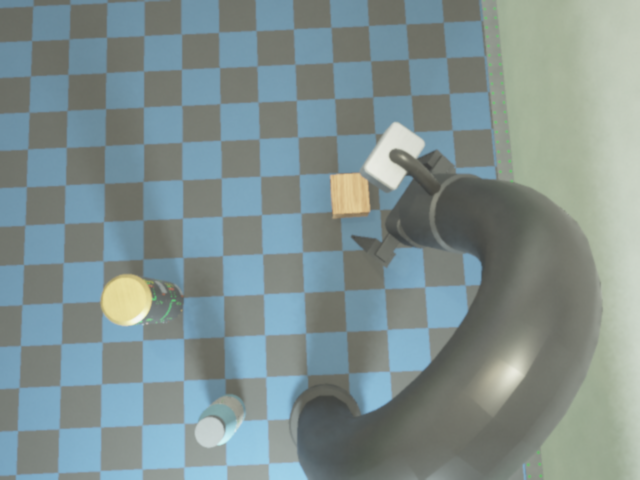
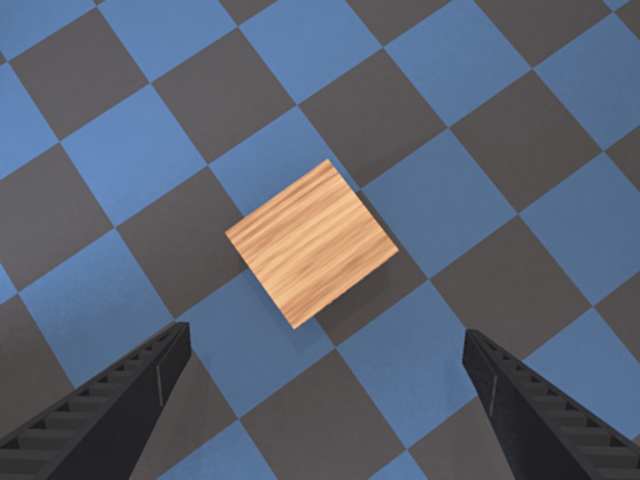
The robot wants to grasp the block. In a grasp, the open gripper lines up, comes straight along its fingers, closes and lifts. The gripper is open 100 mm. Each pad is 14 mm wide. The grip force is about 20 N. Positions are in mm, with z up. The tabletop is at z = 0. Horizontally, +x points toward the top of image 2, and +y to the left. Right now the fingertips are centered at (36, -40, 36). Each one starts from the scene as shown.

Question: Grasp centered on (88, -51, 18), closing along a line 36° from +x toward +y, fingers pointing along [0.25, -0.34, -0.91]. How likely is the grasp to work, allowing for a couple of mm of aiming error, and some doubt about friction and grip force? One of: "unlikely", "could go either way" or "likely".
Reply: likely

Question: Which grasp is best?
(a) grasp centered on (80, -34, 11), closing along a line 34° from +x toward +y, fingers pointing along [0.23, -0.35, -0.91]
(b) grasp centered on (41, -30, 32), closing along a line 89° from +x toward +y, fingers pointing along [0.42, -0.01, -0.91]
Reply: (a)

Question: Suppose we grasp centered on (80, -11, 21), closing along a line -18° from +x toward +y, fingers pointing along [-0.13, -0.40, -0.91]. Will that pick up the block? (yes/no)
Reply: no

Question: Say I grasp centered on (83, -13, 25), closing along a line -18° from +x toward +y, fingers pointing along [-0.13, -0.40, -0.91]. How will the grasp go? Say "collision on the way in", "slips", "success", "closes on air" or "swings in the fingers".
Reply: slips

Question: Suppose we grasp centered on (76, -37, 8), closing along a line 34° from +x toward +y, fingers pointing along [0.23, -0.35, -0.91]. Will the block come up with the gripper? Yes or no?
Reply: Yes

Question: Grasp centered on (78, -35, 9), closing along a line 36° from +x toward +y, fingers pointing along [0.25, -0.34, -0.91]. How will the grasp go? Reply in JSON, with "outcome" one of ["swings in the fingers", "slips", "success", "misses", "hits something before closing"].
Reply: {"outcome": "success"}

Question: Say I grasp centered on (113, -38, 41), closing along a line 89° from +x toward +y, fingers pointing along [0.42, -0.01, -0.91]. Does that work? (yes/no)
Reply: no

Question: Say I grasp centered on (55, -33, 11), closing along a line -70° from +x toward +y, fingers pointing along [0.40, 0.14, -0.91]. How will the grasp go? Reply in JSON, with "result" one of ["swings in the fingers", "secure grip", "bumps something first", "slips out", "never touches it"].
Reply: {"result": "secure grip"}

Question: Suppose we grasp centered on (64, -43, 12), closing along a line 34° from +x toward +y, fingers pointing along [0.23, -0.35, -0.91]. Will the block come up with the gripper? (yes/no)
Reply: yes
